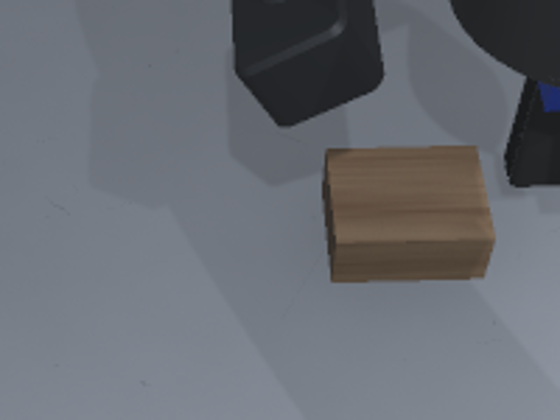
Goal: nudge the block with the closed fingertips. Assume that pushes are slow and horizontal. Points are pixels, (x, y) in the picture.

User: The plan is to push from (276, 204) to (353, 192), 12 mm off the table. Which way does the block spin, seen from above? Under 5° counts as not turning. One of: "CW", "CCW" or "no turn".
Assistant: CW
